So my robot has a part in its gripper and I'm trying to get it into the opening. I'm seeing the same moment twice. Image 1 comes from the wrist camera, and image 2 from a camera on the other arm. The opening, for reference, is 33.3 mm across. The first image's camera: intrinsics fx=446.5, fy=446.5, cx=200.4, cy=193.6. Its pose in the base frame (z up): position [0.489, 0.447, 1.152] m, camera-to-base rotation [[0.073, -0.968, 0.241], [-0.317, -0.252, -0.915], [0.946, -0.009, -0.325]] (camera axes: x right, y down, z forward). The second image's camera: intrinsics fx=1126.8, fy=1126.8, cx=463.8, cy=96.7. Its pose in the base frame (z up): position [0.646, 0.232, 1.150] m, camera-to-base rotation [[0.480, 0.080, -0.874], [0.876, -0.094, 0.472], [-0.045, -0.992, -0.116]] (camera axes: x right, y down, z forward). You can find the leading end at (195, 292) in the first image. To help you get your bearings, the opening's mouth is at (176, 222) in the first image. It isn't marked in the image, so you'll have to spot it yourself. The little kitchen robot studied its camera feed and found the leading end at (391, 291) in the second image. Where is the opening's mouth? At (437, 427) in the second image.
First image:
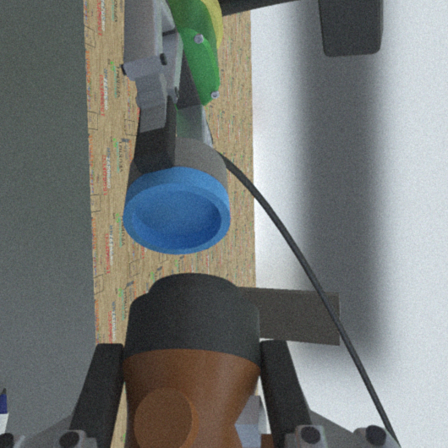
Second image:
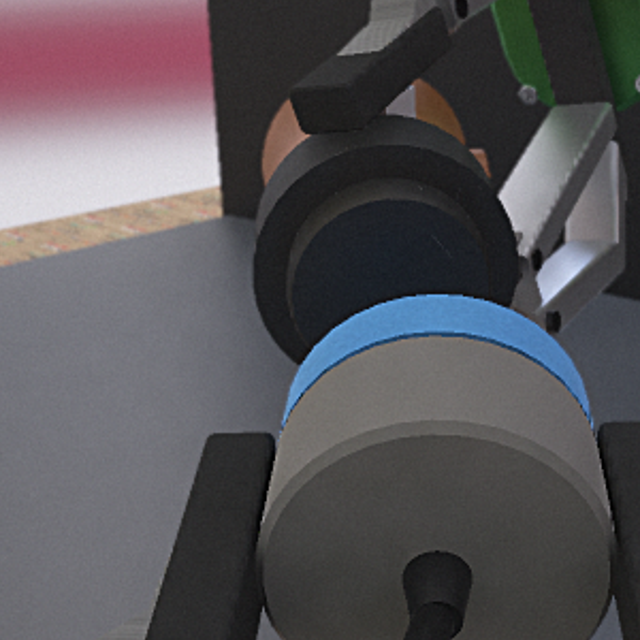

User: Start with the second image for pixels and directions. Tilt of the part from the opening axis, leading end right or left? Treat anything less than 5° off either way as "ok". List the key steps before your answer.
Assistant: Leading end at (391, 291)
50 mm back along its center line: (370, 184)
If it were straight, that would be at (402, 160)
The difference has a component of 31.2 px left
At about 5.15 px/mm, that's 31.2 / 5.15 = 6.1 mm
Its back end leans asin(6.1 / 50) = 7° that way, so its leading end points right
Answer: right
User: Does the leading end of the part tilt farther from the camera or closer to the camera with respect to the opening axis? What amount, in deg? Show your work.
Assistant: Leading end at (391, 291)
50 mm back along its center line: (370, 184)
If it were straight, that would be at (402, 160)
The difference has a component of 24.4 px farther from the camera
At about 4.7 px/mm, that's 24.4 / 4.7 = 5.2 mm
Its back end leans asin(5.2 / 50) = 6° that way, so its leading end points closer to the camera
Answer: closer, 6°
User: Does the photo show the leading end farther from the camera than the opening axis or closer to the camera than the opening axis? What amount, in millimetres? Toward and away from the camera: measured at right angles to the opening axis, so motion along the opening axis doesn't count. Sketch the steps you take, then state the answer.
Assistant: The second image: leading end at (391, 291), opening at (437, 427)
The first image: leading end at (195, 292), opening at (176, 222)
Let g be the gap along the axis, d the offset away from the second image's camera, and s the offset to the right in the second image
s ≈ -7.2 mm
In the second image it looks 19.9 mm out along the axis: 0.6 g - 0.8 d - 0.03 s = 19.9
In the first image it looks 23.6 mm out along the axis: 0.75 g + 0.25 d - 0.61 s = 23.6
Solving: g = 27.0 mm, d = -4.3 mm
Answer: closer, 4.3 mm
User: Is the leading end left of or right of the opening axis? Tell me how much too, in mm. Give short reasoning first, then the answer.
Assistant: Leading end at (391, 291), opening at (437, 427)
Gap along the axis ≈ 27.0 mm
Pushed straight in, it lands at (383, 397)
Its miss has a component of 55.5 px left
Scale that way ≈ 7.66 px/mm
Offset = 55.5 / 7.66 = 7.2 mm
Answer: left, 7.2 mm
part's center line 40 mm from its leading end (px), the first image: (188, 423)
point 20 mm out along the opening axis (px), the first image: (175, 266)
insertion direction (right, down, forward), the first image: [-0.02, -0.71, 0.70]
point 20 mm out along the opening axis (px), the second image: (438, 343)
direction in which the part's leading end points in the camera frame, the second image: [0.15, 0.25, -0.96]
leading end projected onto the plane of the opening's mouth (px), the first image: (194, 231)
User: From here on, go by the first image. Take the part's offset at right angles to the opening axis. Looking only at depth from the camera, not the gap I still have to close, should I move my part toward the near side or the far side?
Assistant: Toward the near side.
